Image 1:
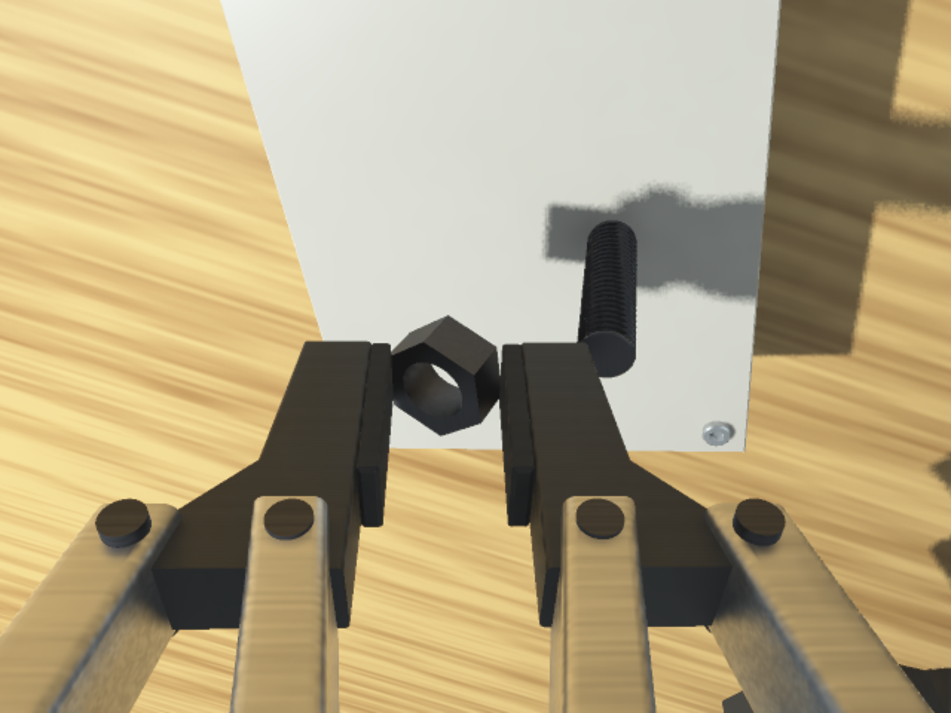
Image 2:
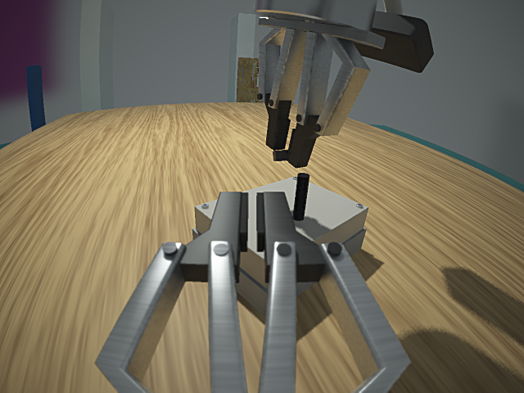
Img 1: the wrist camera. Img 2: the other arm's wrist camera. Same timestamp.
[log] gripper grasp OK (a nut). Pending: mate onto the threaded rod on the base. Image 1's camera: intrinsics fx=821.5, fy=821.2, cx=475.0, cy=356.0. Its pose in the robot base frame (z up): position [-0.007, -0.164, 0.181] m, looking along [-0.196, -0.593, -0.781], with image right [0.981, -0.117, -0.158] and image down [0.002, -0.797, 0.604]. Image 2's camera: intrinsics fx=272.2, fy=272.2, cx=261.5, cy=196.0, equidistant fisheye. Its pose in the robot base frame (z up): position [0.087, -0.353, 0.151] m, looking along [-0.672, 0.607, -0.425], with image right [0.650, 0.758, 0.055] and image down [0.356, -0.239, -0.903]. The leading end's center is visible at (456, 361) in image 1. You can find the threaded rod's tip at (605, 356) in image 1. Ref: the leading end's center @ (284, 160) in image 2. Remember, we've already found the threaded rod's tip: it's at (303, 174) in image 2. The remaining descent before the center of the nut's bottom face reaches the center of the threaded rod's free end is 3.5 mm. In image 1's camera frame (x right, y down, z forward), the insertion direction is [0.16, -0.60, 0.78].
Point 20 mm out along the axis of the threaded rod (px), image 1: (599, 463)
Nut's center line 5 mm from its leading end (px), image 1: (439, 382)
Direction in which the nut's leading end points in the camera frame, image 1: [0.44, -0.54, 0.72]
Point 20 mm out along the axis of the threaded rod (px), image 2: (307, 143)
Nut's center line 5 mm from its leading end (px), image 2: (283, 152)
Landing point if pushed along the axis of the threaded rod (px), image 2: (283, 165)
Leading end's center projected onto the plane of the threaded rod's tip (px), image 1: (461, 346)
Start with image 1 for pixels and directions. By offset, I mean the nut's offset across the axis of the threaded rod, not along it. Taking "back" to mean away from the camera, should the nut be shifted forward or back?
forward
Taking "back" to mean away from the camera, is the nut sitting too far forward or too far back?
too far back
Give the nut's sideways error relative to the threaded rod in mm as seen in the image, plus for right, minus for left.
-19.2 mm
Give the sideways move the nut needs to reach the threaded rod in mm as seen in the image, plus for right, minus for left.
+19.2 mm
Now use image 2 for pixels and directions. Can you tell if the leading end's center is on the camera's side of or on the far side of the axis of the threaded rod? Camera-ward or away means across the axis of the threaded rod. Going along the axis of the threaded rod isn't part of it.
Far side
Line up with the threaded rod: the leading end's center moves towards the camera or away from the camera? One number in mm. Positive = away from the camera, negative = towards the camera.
-14.0
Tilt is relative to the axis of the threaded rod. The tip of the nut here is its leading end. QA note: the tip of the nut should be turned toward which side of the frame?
Left
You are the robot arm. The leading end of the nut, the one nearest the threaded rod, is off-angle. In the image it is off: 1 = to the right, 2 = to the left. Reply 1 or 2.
1
